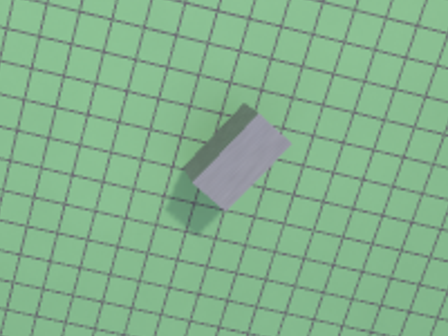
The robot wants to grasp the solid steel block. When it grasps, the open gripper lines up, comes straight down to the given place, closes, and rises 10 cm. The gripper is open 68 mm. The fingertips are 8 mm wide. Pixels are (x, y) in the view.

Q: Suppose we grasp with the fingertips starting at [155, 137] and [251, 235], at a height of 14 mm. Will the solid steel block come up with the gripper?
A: Yes.
